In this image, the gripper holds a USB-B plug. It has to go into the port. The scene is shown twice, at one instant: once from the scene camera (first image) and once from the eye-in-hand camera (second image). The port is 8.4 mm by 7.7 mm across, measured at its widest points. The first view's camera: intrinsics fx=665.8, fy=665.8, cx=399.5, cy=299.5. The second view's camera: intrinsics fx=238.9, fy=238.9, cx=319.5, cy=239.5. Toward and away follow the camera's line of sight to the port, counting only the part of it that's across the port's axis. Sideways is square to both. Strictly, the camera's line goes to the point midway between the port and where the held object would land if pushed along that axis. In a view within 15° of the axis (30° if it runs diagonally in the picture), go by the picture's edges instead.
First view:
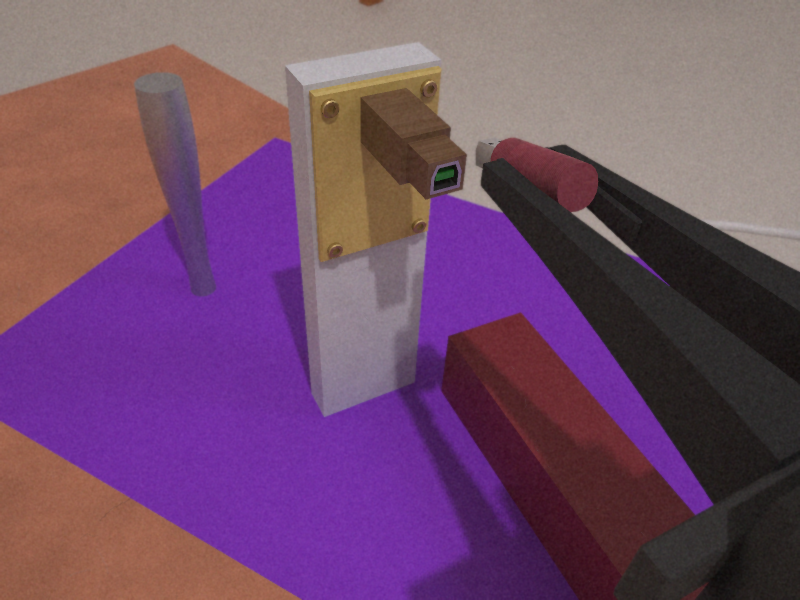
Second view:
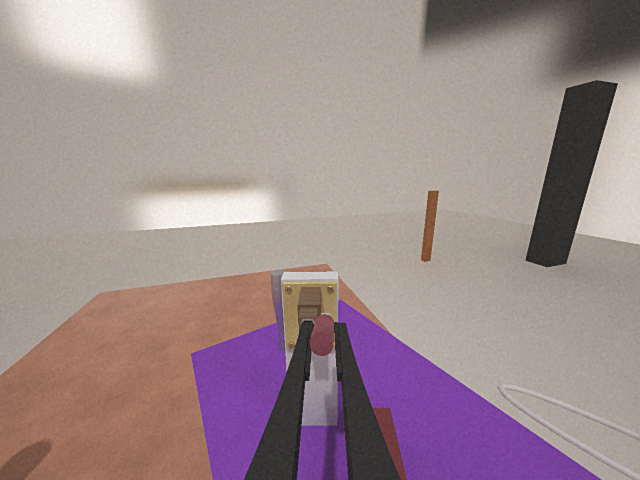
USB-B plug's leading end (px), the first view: (486, 151)
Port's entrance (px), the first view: (446, 177)
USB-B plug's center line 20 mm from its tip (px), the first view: (523, 166)
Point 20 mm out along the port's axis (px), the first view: (482, 212)
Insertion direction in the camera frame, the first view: [-0.46, -0.62, 0.63]
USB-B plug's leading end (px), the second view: (325, 318)
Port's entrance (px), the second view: (308, 325)
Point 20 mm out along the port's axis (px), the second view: (305, 344)
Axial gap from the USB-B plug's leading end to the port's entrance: 1 mm
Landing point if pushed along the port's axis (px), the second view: (325, 317)
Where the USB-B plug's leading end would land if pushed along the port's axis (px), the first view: (484, 149)
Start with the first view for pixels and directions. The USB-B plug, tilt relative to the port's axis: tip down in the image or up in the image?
Down
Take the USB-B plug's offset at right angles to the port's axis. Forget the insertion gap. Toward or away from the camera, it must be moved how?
Toward the camera
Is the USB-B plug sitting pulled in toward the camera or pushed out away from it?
Pushed out away from the camera, 4 mm.
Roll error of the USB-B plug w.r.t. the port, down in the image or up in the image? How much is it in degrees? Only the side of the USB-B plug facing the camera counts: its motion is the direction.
1° up
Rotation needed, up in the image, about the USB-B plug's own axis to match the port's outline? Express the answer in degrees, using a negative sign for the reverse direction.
-1
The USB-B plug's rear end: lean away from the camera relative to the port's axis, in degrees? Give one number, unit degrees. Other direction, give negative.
-14
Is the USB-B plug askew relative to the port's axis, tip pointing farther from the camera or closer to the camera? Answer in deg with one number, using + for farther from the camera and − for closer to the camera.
14
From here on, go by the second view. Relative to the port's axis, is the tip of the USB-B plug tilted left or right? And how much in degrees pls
4° right
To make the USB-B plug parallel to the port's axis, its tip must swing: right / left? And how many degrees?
4° left
